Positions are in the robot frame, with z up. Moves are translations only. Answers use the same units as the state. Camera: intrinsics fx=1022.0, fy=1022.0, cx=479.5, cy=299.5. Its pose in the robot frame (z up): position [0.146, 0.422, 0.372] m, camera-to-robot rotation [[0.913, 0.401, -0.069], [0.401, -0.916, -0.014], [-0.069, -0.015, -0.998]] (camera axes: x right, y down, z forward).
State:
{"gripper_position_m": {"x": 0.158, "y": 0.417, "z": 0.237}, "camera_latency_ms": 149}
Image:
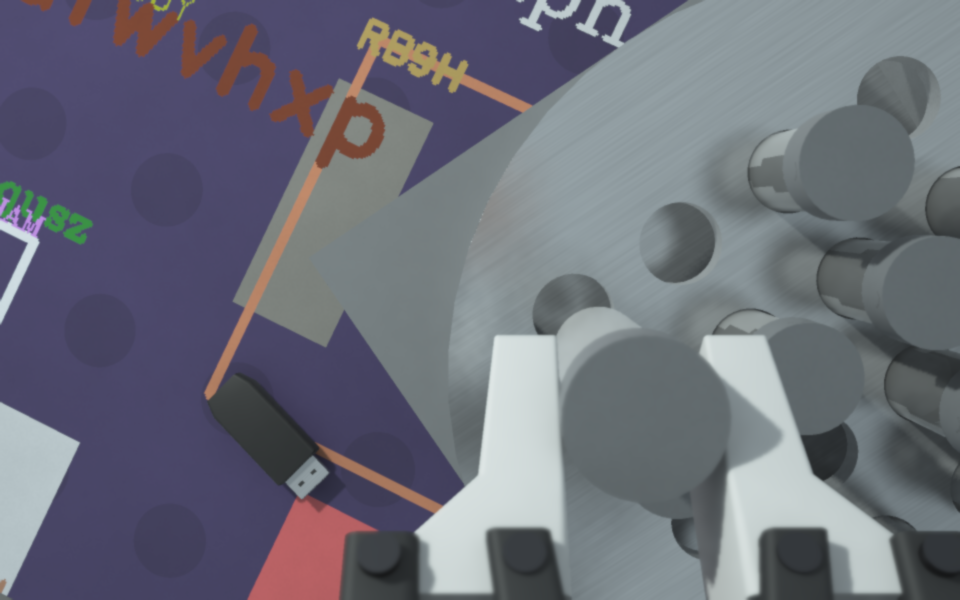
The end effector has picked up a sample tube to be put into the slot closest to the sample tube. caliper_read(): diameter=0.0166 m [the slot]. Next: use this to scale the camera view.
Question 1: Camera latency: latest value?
149 ms
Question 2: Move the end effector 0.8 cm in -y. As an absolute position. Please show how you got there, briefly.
Now at {"x": 0.158, "y": 0.417, "z": 0.237}
Move by {"x": 0.000, "y": -0.008, "z": 0.000}
x: 0.158 + 0.000 = 0.158
y: 0.417 - 0.008 = 0.409
z: 0.237 + 0.000 = 0.237
Answer: {"x": 0.158, "y": 0.409, "z": 0.237}
